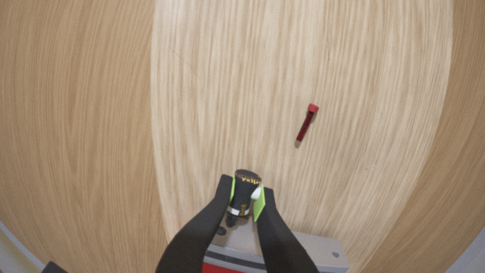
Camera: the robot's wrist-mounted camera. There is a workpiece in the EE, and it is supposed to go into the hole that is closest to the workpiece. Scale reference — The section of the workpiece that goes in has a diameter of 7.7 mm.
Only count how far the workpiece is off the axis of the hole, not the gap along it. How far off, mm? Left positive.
-3.7 mm

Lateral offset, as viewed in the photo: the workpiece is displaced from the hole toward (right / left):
Right

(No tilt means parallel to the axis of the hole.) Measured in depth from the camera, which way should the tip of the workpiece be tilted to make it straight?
Away from the camera
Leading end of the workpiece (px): (229, 225)
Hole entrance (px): (220, 230)
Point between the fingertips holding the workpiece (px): (244, 188)
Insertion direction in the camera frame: [-0.33, 0.87, 0.35]
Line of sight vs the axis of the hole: 43 degrees
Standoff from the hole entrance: 8.1 mm
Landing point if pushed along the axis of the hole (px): (225, 233)
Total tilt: 6 degrees
